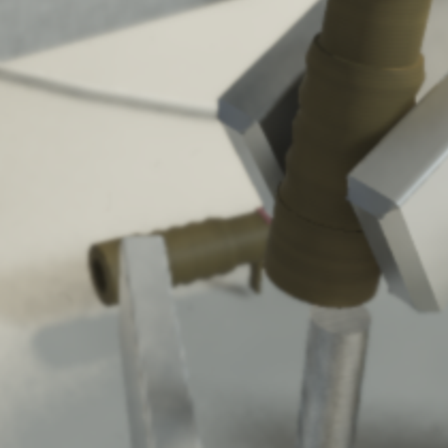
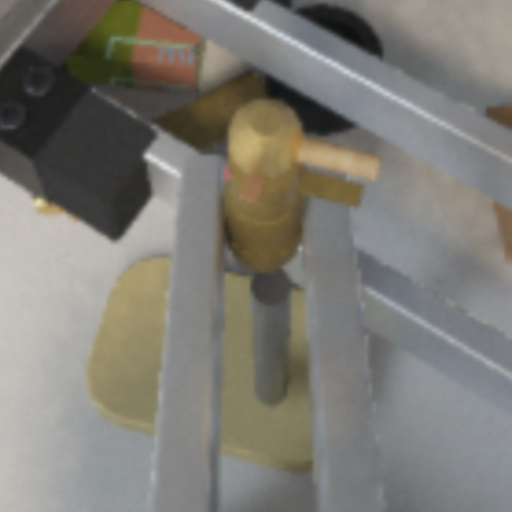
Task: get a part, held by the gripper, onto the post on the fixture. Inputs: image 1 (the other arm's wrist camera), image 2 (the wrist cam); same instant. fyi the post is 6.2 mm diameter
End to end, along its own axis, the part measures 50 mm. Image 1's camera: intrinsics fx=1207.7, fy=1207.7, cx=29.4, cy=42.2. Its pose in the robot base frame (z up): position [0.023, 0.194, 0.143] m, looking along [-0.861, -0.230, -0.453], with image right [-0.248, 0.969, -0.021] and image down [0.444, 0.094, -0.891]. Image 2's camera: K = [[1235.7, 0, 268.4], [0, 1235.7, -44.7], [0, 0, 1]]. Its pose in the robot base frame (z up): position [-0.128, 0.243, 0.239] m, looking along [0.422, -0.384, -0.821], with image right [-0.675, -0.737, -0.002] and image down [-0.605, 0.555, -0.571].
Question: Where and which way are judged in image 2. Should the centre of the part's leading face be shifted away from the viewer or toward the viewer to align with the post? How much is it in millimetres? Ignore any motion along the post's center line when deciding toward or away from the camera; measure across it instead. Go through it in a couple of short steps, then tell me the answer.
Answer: Image 2: leading end at (263, 233), post at (271, 285)
Image 1: leading end at (319, 277), post at (340, 314)
Let g be the gap along the axis, d the offset away from image 2's camera, and s the offset to the right in image 2
s ≈ -1.0 mm
In image 2 it looks 7.3 mm out along the axis: 0.34 g + 0.94 d + 0.01 s = 7.3
In image 1 it looks 3.2 mm out along the axis: 0.78 g - 0.48 d + 0.39 s = 3.2
Solving: g = 7.7 mm, d = 5.0 mm
=> 5.0 mm toward
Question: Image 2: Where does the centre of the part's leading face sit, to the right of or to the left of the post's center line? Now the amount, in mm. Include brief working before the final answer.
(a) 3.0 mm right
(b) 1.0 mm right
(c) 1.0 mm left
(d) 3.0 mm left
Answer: Leading end at (263, 233), post at (271, 285)
Gap along the axis ≈ 7.7 mm
Pushed straight on, it lands at (264, 253)
Its miss has a component of 6.7 px to the left
Scale that way ≈ 6.68 px/mm
Offset = 6.7 / 6.68 = 1.0 mm
=> c
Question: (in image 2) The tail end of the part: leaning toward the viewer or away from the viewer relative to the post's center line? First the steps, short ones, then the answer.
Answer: If it were straight, the part would be seen about 22° from end-on
It's seen about 14° from end-on
Its tail end leans 22 - 14 = 8° toward the viewer, so its leading end points away from the viewer
=> Toward
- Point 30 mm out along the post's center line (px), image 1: (371, 57)
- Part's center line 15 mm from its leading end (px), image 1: (348, 140)
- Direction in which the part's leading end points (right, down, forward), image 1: [-0.09, 0.92, 0.37]
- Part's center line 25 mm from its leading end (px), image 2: (264, 185)
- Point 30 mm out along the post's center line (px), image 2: (270, 203)
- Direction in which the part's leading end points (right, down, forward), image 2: [-0.01, 0.45, 0.89]
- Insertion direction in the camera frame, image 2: [0.00, 0.57, 0.82]
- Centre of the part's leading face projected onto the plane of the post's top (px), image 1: (312, 338)
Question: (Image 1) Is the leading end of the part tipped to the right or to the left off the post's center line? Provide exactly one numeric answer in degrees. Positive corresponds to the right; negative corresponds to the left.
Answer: -5
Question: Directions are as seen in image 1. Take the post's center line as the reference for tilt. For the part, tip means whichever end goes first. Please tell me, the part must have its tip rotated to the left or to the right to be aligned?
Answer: To the right.
